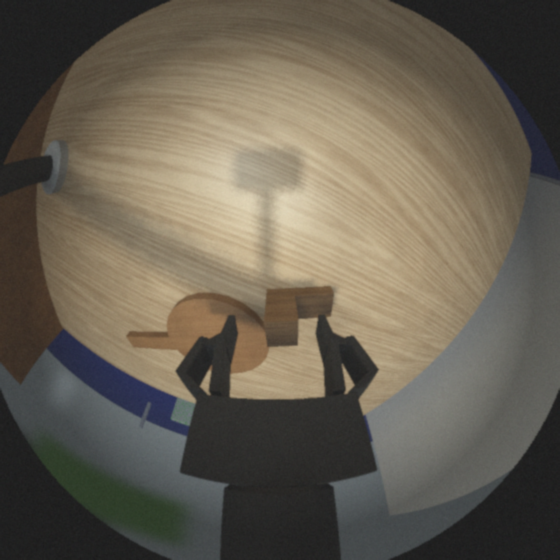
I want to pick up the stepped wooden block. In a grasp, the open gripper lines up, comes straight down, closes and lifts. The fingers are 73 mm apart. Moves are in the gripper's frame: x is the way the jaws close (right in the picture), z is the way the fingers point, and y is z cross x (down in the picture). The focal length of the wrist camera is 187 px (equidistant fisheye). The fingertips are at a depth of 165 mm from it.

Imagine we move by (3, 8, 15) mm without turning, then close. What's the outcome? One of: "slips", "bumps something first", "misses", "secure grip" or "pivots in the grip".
secure grip

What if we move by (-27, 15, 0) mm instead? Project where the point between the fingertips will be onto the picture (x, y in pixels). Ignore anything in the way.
(248, 336)

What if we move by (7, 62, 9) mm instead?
(283, 359)

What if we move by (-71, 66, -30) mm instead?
(211, 386)

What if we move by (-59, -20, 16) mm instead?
(214, 297)
